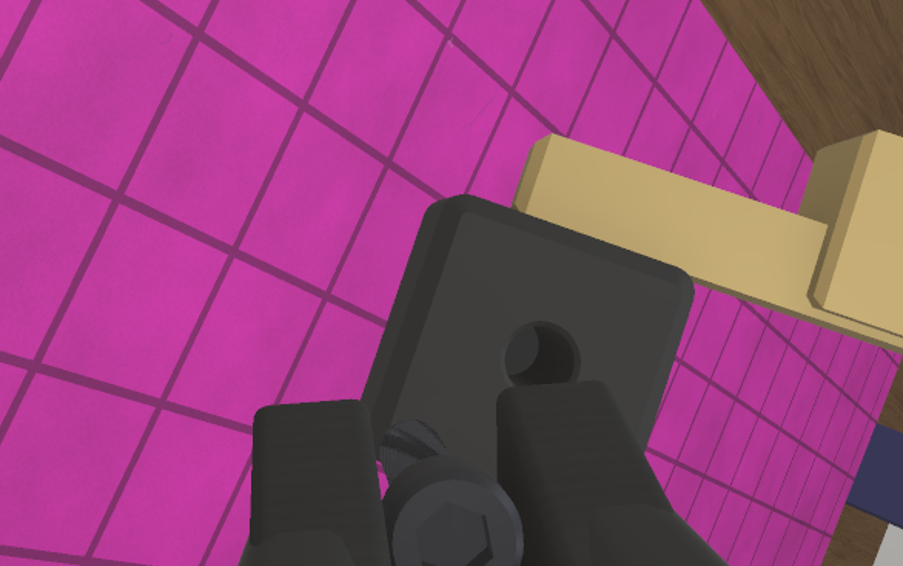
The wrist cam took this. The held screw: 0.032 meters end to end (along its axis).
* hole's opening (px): [540, 361]
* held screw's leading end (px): [410, 450]
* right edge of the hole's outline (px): [575, 361]
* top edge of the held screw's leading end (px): [410, 418]
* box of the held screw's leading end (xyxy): [379, 418, 441, 482]
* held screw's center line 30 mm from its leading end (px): [450, 535]
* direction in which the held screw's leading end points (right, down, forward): [-0.02, 0.08, 1.00]
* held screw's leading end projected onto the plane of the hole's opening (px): [401, 431]
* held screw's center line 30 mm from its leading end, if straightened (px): [450, 534]
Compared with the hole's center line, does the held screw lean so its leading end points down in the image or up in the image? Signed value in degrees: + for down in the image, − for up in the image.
0
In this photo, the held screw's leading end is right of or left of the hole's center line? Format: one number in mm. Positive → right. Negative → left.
-14
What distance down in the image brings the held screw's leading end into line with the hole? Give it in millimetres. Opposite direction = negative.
-7
